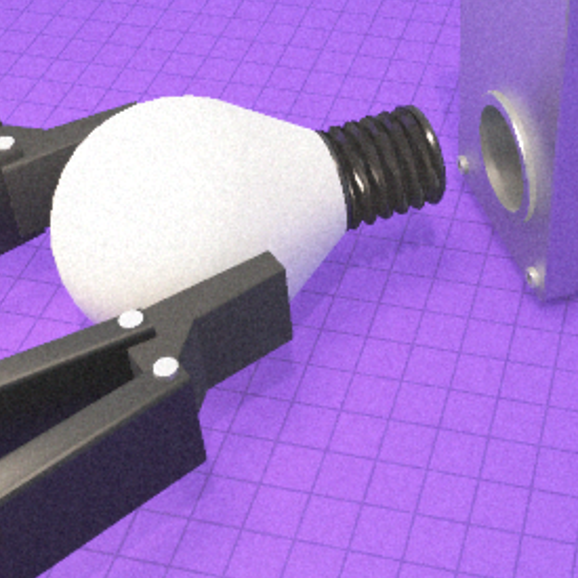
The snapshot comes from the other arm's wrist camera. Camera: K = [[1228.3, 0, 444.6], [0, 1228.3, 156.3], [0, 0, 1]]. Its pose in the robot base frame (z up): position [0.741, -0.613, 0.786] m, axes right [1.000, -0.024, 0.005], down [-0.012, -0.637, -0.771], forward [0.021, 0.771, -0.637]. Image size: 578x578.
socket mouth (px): [500, 158]
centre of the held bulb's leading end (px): [424, 153]
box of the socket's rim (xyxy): [479, 104, 523, 211]
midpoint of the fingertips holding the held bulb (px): [209, 213]
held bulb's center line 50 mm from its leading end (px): [228, 212]
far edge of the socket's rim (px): [483, 162]
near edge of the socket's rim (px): [518, 154]
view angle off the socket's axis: 71 degrees
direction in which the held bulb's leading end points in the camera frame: [0.90, -0.27, 0.34]
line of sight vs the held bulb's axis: 71 degrees
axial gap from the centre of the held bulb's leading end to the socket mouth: 16.2 mm
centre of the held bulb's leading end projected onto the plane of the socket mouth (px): [486, 138]
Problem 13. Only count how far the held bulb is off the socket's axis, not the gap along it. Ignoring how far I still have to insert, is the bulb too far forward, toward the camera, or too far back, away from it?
It's too far back.
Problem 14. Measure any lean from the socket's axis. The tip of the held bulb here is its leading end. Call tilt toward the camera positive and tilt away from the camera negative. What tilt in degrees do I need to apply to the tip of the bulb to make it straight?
+4°
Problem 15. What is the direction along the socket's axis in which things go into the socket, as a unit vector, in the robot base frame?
[0.94, 0.34, 0.00]
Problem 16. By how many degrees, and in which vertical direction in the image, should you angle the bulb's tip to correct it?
3° down
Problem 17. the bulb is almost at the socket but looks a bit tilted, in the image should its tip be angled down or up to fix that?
its tip should be angled down.
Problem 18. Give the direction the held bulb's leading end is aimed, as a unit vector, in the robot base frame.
[0.91, 0.42, 0.00]
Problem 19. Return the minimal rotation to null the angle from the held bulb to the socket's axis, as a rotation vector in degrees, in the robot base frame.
[0, 0, -5]
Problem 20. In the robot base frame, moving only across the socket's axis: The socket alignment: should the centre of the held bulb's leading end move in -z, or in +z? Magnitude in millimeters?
+z, 0.3 mm
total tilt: 5 degrees
